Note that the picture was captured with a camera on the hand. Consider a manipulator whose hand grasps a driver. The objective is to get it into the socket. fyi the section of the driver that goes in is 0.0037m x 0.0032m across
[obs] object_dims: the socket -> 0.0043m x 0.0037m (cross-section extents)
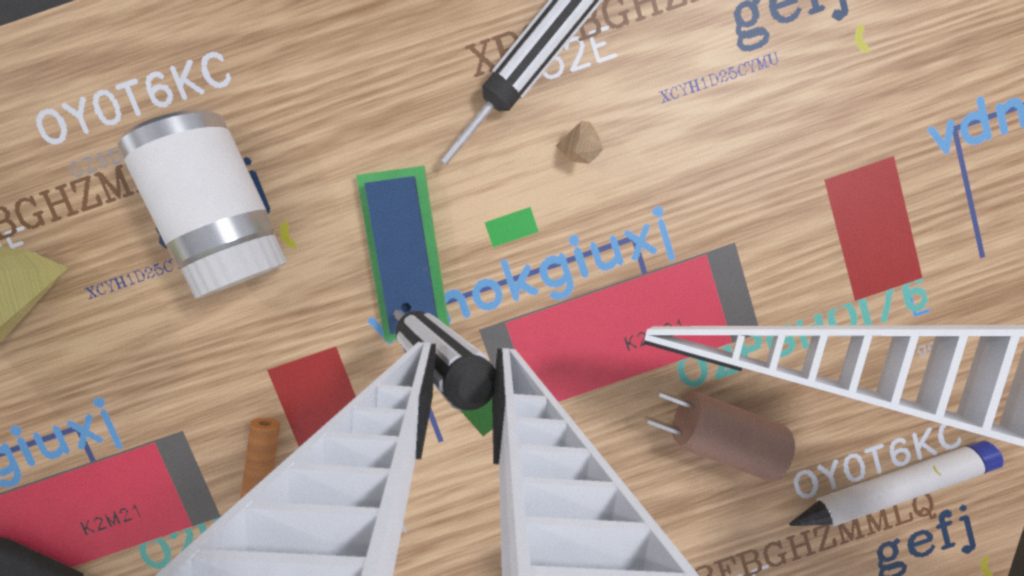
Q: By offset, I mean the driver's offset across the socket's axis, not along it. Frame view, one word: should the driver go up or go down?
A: up
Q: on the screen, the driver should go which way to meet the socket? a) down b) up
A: b
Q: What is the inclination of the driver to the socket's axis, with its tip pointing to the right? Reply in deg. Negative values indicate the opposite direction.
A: -19.4
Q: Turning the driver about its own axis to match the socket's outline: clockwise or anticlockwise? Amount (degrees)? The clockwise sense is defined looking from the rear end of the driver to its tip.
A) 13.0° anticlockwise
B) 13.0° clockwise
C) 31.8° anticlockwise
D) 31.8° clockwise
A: A
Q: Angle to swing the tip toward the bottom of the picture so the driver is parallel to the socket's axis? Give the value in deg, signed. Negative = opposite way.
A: 1.0
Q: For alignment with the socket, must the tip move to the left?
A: no
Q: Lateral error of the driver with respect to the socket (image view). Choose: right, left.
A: Left
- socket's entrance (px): (405, 307)
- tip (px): (397, 313)
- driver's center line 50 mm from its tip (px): (426, 340)
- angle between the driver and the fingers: 21.2°
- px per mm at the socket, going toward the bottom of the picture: 2.4
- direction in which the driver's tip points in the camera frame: [-0.37, -0.14, 0.92]
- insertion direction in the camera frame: [-0.04, -0.14, 0.99]
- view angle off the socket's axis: 12.4°
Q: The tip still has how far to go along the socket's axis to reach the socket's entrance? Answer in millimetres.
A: Can't tell exactly when looking along the axis: roughly 0 to 24 mm. A look from the side would help.
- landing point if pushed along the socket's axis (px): (398, 312)
